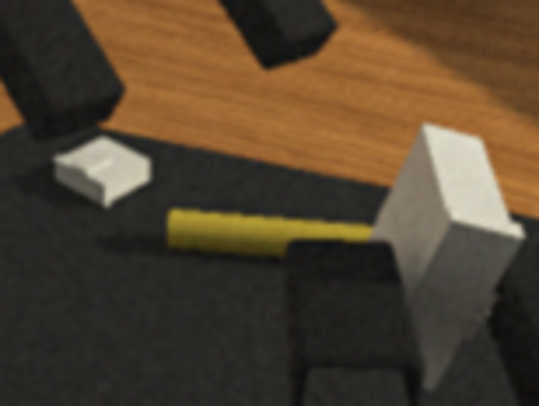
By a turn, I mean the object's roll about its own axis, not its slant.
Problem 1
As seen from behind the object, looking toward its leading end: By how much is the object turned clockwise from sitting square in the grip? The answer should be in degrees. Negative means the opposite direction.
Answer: +15
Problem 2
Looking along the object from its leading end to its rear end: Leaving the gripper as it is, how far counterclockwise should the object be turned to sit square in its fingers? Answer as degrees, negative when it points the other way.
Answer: -15
